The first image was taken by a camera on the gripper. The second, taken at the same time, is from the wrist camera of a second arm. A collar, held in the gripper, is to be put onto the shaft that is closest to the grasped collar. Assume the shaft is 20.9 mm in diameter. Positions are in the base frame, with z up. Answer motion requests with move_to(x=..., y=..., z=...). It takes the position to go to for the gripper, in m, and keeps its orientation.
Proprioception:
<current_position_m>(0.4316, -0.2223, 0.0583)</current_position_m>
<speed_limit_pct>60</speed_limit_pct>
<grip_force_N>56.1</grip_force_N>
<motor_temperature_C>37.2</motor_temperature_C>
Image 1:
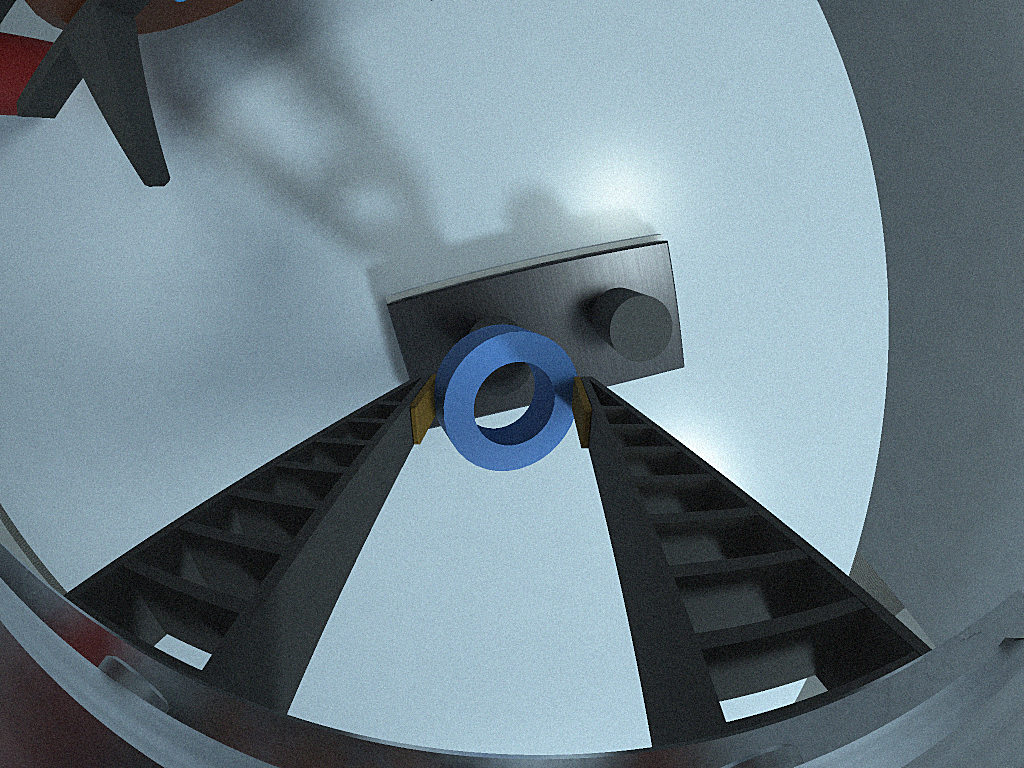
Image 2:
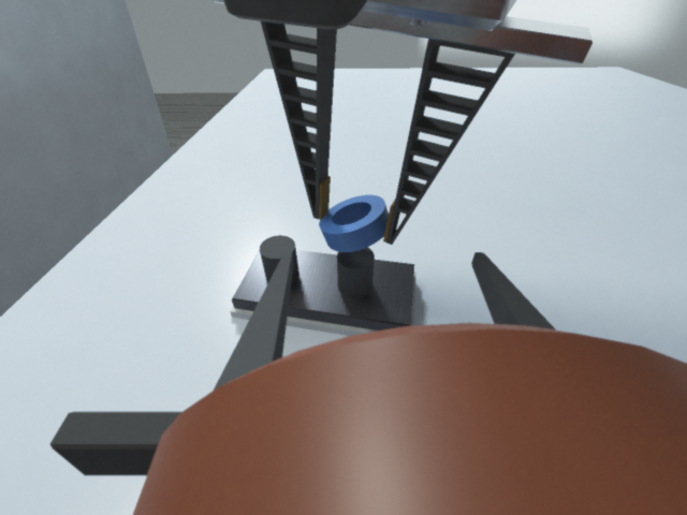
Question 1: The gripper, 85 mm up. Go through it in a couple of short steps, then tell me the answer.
Now at (0.4316, -0.2223, 0.0583)
Move by (0.0000, 0.0000, 0.0850)
x: 0.4316 + 0.0000 = 0.4316
y: -0.2223 + 0.0000 = -0.2223
z: 0.0583 + 0.0850 = 0.1433
Final answer: move_to(x=0.4316, y=-0.2223, z=0.1433)
